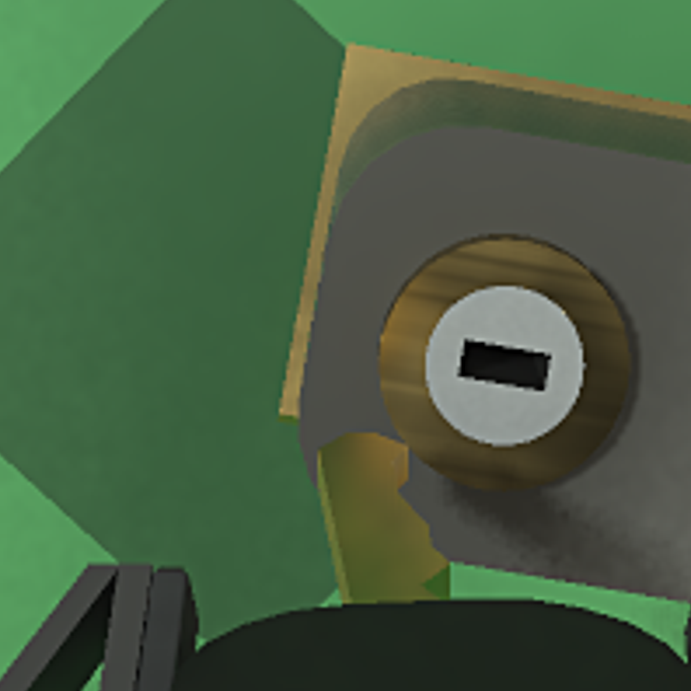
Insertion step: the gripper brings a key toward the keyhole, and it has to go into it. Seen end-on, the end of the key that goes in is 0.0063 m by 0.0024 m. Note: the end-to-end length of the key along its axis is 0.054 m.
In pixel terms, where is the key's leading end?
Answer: (358, 449)
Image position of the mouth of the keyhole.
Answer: (504, 365)
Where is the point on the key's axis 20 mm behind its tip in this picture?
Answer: (393, 569)
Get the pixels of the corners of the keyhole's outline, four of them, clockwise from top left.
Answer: (464, 339), (551, 354), (544, 391), (457, 376)
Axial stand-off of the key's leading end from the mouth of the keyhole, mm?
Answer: 11 mm
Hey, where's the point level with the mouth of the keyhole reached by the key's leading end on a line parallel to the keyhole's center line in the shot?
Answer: (360, 401)
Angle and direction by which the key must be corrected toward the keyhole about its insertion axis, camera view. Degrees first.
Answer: 10° clockwise
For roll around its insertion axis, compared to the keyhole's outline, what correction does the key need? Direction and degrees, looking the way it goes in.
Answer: Clockwise 10°
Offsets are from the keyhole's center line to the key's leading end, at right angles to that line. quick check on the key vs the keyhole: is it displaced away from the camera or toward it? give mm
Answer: away from the camera, 1 mm
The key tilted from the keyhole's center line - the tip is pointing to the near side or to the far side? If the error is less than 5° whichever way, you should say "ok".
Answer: ok
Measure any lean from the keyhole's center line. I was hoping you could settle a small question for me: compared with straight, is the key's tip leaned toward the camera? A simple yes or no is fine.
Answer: Yes
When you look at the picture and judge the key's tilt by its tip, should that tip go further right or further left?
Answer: The tip should go further right.
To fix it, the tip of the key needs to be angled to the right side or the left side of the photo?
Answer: It needs to be angled to the right side.
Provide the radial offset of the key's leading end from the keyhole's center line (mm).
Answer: 11
